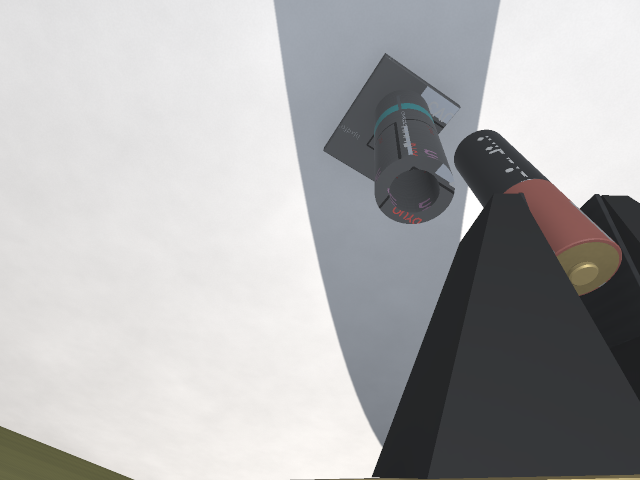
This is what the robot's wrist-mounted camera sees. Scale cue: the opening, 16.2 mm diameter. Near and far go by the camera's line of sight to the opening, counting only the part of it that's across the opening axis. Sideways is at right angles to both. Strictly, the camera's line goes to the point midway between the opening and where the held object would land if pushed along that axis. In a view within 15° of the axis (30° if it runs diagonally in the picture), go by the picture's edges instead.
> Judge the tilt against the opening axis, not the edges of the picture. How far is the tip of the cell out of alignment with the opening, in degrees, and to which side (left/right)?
7 degrees, left

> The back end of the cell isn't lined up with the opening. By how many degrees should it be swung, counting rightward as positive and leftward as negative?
-7°

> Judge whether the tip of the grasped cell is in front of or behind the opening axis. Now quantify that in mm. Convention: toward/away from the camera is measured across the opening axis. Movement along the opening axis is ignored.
In front, 9.1 mm

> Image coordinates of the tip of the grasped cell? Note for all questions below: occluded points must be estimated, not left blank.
(479, 153)

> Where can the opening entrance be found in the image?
(414, 191)

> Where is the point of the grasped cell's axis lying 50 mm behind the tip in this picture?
(580, 271)

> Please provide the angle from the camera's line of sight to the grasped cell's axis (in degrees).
34°

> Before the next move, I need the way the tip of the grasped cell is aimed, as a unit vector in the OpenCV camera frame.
[-0.03, -0.60, 0.80]

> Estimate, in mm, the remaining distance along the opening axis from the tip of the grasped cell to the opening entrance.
6.9 mm

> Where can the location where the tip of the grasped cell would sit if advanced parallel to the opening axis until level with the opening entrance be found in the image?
(473, 143)

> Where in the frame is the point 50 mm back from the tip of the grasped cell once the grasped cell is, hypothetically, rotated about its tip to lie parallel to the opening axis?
(540, 271)
